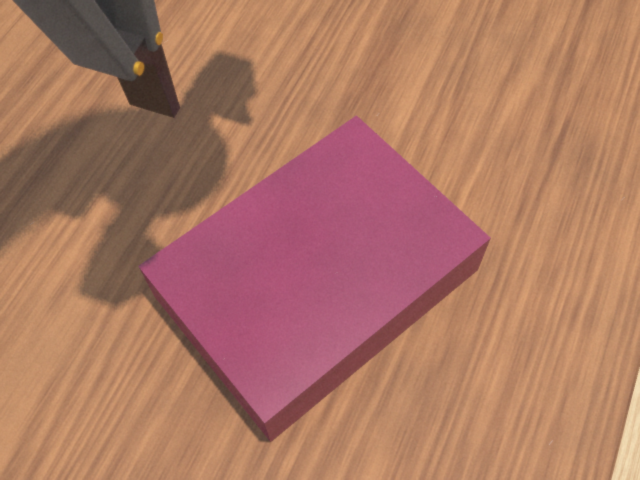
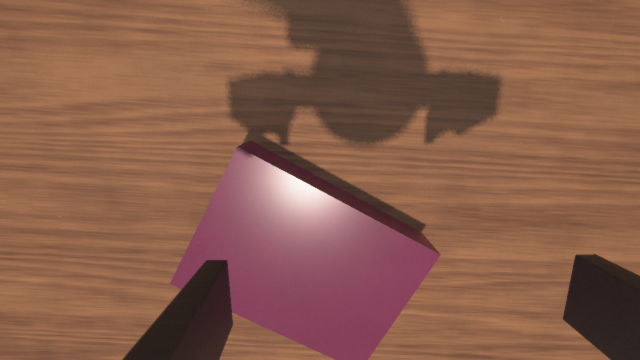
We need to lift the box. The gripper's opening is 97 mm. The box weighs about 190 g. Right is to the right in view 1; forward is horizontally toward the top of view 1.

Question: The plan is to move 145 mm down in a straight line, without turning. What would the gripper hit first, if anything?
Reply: The box
